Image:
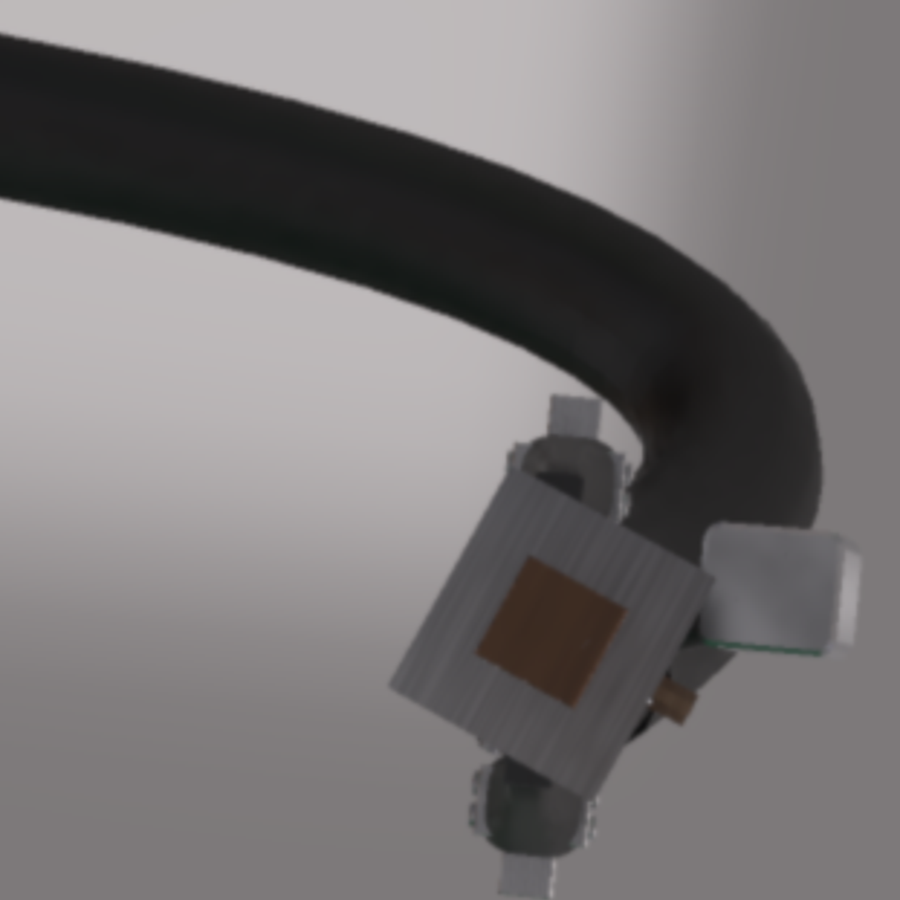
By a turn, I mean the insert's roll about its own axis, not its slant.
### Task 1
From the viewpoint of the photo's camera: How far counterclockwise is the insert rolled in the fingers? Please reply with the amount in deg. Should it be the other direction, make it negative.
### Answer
-23
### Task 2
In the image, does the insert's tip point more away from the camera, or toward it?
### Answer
toward
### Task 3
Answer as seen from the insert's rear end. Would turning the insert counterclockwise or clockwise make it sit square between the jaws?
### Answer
clockwise
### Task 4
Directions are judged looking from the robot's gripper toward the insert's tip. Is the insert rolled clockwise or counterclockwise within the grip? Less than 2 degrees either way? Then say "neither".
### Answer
counterclockwise
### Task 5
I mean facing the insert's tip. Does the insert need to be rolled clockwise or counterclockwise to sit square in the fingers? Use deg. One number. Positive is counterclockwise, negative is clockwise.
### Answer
23
